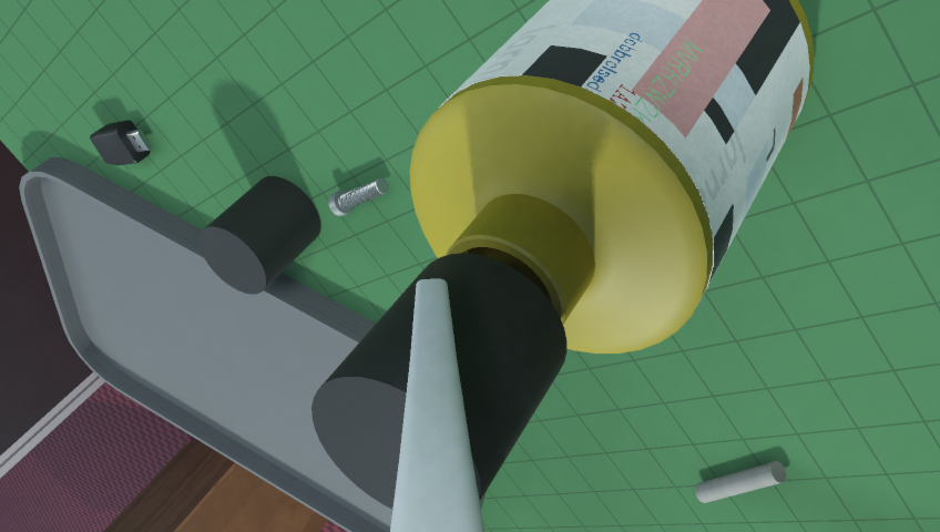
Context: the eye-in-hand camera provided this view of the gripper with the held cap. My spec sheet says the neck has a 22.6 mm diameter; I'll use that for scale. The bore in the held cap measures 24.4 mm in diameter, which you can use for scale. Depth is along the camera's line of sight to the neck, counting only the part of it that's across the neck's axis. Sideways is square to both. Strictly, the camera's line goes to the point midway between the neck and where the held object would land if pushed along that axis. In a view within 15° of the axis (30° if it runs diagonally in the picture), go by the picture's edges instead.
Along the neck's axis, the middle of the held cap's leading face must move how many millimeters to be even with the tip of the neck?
5.7 mm
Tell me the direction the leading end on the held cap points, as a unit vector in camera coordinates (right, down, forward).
[0.46, -0.56, 0.69]
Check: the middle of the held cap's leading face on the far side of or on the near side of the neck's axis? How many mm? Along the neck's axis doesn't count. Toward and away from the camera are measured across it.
1.0 mm to the far side
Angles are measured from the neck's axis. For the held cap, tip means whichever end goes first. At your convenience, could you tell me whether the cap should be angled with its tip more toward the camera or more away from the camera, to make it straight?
Toward
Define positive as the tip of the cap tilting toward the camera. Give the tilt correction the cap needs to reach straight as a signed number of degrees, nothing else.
4
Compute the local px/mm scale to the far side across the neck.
3.9
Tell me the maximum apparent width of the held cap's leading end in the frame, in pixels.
169
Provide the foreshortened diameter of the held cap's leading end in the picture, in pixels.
112
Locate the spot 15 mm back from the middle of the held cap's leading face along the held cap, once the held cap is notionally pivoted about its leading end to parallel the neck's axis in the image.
(442, 386)
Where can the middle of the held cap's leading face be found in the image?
(489, 322)
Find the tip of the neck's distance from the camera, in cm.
15.1 cm
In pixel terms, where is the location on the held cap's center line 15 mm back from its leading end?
(444, 383)
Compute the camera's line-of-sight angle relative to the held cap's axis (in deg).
48
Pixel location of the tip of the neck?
(501, 292)
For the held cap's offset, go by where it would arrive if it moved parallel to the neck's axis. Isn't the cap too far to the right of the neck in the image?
Yes
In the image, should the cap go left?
Yes
